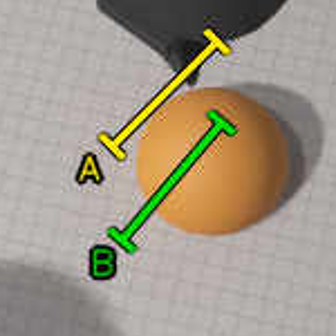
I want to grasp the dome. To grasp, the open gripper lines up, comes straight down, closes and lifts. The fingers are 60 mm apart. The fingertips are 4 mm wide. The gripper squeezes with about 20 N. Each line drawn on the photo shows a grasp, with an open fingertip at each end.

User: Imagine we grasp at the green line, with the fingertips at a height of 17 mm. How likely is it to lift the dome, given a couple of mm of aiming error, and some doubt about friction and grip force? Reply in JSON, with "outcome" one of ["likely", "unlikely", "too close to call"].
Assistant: {"outcome": "unlikely"}
